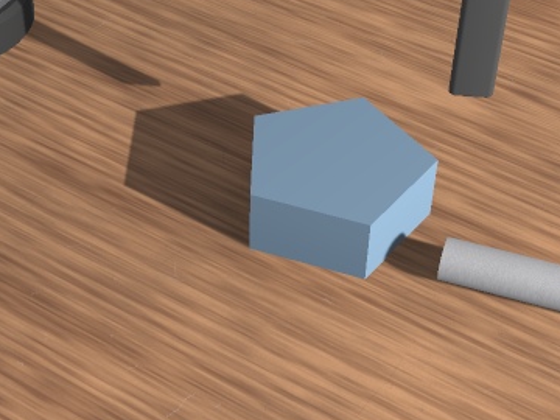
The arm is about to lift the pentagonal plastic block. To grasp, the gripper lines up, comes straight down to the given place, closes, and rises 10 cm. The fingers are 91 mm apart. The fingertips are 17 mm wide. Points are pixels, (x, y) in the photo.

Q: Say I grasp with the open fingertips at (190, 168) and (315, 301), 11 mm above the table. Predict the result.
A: It slips out as the fingers close.
